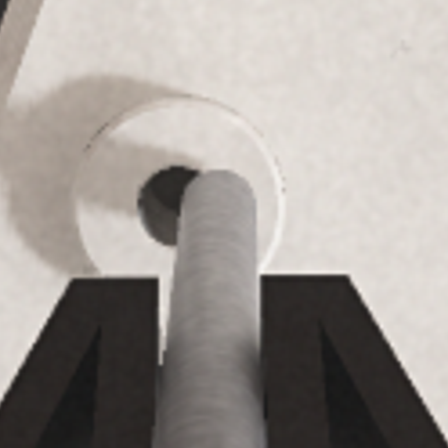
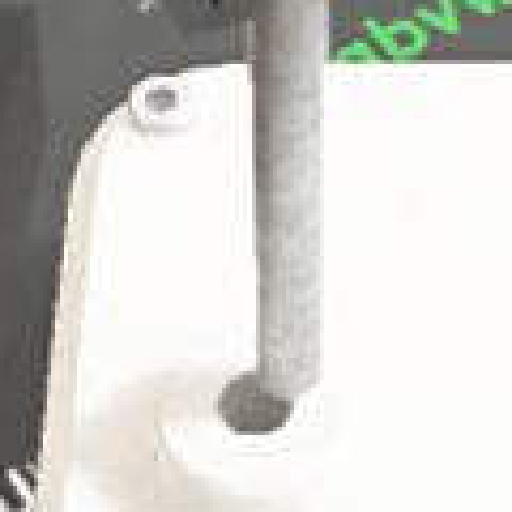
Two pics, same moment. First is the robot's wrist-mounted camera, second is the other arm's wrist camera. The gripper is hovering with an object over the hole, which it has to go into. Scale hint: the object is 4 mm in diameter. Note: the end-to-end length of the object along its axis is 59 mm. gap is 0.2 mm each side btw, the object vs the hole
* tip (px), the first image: (218, 206)
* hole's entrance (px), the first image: (177, 207)
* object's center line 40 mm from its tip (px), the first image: (211, 388)
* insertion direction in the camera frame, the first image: [-0.03, 0.01, 1.00]
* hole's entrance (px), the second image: (255, 403)
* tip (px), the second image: (290, 367)
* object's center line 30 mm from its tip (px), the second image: (286, 62)
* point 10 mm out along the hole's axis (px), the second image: (249, 300)
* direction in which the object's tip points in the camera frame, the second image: [-0.08, 0.71, 0.70]
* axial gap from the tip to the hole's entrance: 2.0 mm
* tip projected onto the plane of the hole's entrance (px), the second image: (291, 388)
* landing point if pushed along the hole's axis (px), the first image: (219, 202)

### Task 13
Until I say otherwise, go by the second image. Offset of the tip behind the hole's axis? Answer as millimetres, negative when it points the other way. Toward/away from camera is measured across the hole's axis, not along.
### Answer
0.8

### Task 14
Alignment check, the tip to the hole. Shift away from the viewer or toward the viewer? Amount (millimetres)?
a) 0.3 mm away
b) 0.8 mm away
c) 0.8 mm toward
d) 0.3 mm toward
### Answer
c

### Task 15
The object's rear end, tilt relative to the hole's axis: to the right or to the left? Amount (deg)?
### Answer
right, 1°

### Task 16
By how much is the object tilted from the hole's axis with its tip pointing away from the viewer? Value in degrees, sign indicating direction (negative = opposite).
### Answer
4

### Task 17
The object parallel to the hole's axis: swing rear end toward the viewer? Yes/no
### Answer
no
